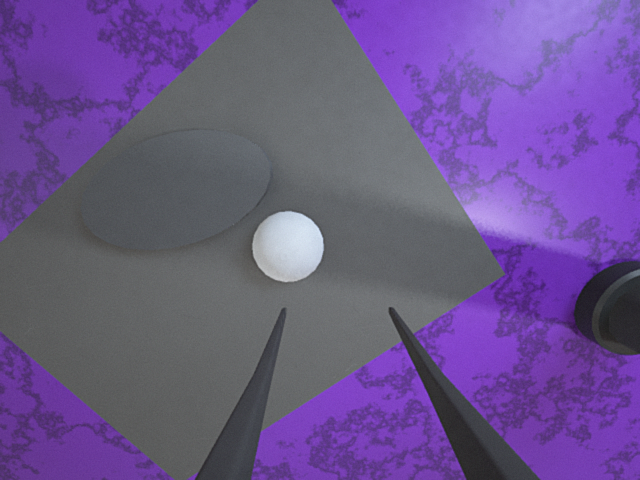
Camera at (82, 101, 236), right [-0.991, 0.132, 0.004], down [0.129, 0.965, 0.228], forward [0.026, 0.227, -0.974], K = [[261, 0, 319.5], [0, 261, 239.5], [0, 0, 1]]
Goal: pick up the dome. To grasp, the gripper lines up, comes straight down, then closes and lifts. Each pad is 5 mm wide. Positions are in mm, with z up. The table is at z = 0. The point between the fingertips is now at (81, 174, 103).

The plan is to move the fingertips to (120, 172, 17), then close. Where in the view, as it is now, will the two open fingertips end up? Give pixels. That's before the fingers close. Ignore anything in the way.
(254, 266) and (319, 265)

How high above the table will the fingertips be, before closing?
17 mm

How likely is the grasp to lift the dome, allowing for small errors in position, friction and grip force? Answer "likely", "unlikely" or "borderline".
unlikely
